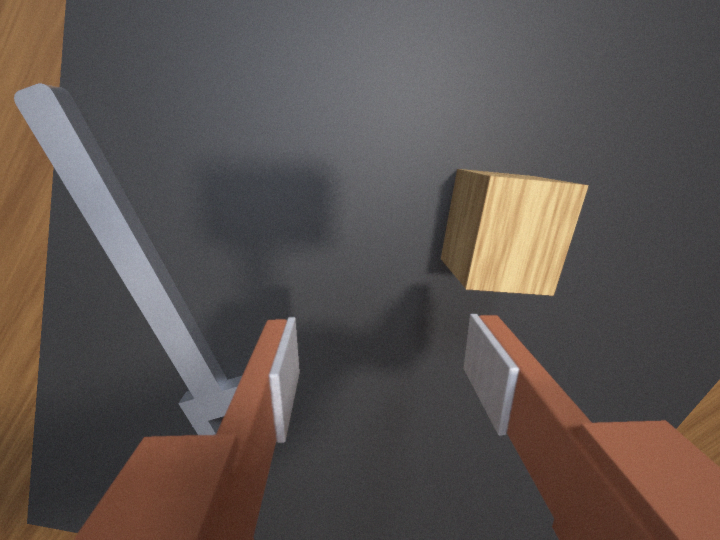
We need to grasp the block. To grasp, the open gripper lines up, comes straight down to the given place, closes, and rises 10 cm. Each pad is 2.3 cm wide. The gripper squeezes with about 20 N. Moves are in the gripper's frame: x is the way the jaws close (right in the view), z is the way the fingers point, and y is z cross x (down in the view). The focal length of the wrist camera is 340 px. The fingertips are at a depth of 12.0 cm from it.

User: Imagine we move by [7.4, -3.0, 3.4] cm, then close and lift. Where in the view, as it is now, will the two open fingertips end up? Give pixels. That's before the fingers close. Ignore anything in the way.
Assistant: [478, 234] and [616, 232]

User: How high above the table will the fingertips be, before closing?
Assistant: 1.9 cm

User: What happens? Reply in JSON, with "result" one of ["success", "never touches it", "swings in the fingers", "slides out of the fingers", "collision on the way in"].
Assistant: {"result": "collision on the way in"}

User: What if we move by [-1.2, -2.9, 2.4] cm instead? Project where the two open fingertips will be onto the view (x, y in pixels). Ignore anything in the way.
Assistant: [270, 246] and [423, 244]

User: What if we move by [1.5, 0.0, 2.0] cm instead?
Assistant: [342, 317] and [486, 314]

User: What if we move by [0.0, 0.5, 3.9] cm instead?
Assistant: [309, 307] and [437, 305]

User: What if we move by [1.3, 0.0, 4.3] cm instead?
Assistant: [337, 294] and [463, 291]
